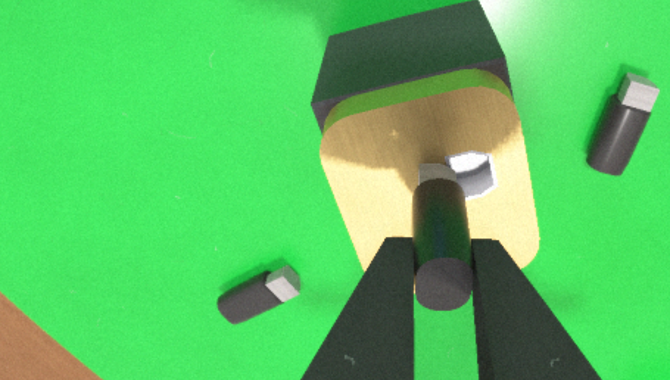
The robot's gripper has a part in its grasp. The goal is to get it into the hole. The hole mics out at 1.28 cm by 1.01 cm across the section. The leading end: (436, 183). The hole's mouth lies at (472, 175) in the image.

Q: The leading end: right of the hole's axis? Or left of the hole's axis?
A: left
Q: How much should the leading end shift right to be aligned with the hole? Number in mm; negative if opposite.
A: 9.6
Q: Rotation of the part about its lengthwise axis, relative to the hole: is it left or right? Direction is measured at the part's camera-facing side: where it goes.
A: right
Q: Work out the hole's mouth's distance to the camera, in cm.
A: 16.0 cm
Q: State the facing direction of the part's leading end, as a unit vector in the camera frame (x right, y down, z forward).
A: [0.01, -0.64, 0.77]
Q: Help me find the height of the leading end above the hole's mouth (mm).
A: 1.5 mm
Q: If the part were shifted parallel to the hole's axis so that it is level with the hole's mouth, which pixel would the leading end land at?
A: (435, 179)
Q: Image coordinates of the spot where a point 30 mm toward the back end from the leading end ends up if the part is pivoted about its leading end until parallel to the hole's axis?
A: (444, 257)
